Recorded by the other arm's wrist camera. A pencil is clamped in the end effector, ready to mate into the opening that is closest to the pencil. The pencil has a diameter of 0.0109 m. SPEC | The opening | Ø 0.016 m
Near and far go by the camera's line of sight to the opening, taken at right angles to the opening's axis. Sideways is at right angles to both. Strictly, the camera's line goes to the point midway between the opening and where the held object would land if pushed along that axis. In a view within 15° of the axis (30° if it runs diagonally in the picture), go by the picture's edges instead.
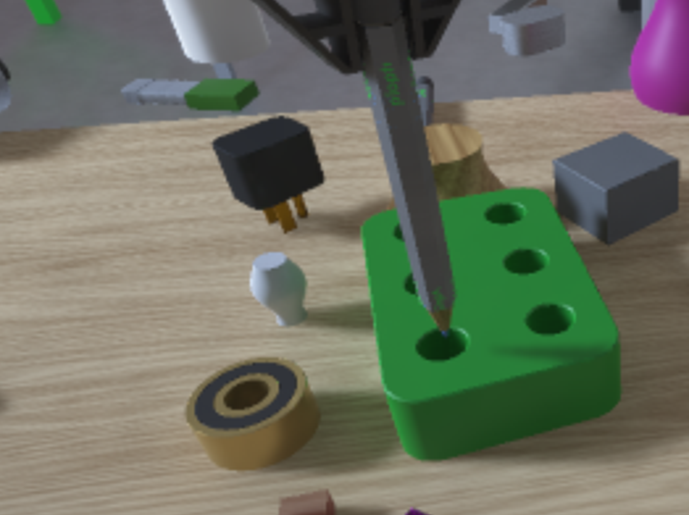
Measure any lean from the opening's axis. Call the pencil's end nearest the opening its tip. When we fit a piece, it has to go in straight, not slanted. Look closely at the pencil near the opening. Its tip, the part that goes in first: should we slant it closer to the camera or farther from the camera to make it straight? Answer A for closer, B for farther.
A
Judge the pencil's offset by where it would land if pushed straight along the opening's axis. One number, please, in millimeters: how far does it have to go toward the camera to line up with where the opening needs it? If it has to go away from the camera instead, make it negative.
-4 mm
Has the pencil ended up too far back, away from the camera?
No
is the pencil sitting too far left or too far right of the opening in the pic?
too far right
